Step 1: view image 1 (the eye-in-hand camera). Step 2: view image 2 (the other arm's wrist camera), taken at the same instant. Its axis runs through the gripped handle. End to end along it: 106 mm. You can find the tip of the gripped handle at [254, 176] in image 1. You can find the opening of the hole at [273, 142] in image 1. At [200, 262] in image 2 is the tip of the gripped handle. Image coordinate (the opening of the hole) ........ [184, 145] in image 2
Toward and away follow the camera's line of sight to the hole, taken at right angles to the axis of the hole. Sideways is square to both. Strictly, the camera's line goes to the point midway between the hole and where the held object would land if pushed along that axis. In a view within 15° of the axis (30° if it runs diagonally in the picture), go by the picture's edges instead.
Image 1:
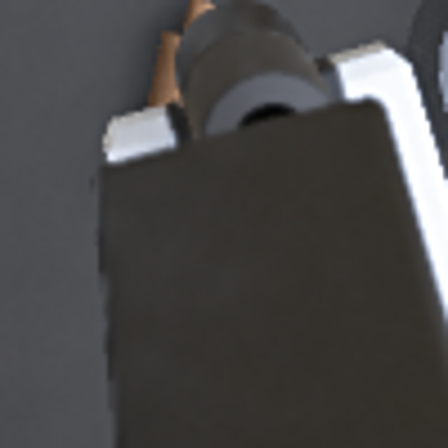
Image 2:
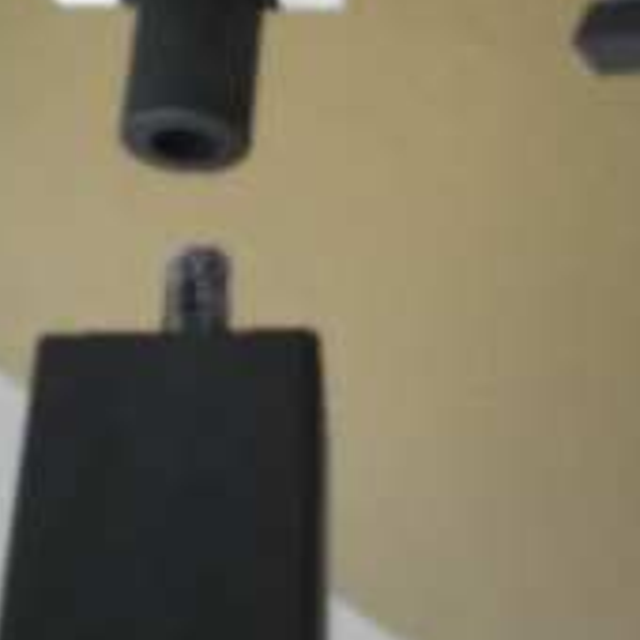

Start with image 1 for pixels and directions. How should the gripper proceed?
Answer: Tilt the gripped handle's tail end 5 degrees right and 10 degrees toward the camera, pivoting on its tip. Shift the gripped handle 2.4 mm right and 1.1 mm away from the camera. Then push it straight in.

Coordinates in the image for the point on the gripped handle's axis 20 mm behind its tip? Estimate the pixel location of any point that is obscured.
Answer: [278, 298]

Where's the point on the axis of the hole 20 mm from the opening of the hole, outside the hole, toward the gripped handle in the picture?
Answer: [301, 208]

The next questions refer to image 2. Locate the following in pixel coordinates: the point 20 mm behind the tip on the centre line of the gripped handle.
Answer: [186, 469]

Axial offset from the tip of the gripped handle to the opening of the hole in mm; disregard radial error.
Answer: 11.1 mm

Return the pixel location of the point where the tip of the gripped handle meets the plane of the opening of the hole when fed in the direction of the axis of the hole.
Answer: [212, 150]

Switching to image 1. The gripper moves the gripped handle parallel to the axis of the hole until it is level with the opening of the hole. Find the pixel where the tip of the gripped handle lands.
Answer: [241, 141]

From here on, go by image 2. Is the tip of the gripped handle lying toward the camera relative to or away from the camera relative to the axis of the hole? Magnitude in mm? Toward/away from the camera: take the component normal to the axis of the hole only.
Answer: 0.4 mm away

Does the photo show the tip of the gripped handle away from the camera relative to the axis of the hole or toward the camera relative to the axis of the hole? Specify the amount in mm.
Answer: 0.4 mm away
